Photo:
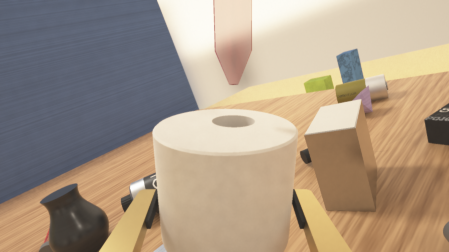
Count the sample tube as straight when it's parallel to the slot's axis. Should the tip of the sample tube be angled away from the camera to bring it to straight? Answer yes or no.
yes
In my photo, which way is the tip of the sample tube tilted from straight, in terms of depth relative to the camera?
Toward the camera
